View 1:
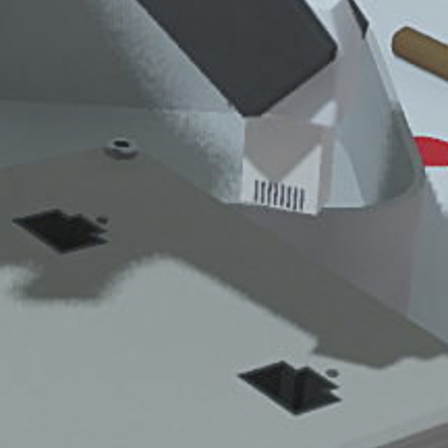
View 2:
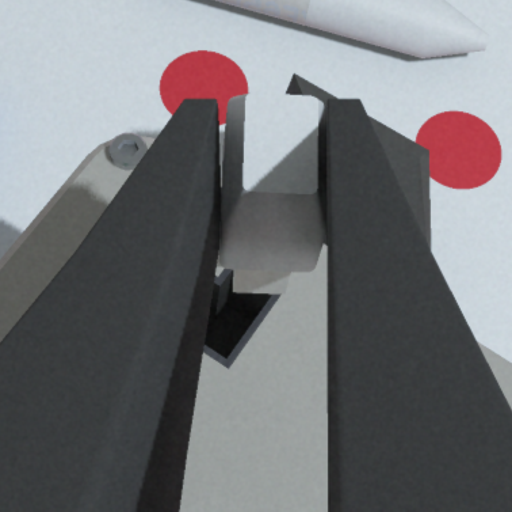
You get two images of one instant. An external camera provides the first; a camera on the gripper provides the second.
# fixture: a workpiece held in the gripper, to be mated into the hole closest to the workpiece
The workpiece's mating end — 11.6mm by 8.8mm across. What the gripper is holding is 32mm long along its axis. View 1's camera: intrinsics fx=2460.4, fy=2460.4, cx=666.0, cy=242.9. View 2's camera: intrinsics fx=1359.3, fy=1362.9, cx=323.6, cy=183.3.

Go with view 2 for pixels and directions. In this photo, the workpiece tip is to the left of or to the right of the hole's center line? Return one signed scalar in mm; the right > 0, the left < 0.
2.5

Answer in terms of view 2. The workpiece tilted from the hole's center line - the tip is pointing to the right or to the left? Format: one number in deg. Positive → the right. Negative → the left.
0

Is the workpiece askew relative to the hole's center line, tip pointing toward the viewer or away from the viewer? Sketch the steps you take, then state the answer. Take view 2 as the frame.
If it were straight, the workpiece would be seen about 24° from end-on
It's seen about 21° from end-on
Its upper end leans 24 - 21 = 3° toward the viewer, so its tip points away from the viewer
So: away

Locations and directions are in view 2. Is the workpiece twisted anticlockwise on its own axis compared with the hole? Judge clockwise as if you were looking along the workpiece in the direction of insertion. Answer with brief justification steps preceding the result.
Across its tip, its midline runs from (225, 249) to (294, 252)
Matched to the hole, that would run from (231, 232) to (288, 269)
So it's rolled about 32° anticlockwise
So: yes

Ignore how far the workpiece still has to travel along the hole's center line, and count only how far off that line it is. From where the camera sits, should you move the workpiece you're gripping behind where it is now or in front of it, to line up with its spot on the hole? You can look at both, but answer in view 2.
Behind

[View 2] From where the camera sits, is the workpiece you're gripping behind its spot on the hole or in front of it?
In front

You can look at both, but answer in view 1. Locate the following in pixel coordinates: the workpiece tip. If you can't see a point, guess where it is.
(285, 200)

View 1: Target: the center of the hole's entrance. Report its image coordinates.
(289, 388)

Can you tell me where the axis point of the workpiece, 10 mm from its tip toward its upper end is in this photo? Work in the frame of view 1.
(289, 138)

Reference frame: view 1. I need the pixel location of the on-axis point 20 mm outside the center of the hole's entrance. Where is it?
(303, 273)

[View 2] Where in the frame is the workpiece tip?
(260, 250)

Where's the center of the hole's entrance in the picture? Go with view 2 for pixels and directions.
(229, 313)

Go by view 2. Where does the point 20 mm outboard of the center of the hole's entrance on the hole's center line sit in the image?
(238, 262)

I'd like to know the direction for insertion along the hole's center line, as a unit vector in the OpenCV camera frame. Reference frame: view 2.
[-0.12, 0.44, 0.89]

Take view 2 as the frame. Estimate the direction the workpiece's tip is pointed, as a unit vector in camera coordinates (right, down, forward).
[-0.11, 0.40, 0.91]

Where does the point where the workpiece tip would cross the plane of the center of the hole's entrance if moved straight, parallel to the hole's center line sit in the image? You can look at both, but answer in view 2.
(242, 336)

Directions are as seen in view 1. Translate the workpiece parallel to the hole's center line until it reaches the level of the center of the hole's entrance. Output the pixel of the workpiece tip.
(263, 388)

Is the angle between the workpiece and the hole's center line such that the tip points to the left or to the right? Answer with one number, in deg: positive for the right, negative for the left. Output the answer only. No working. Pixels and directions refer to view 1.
2
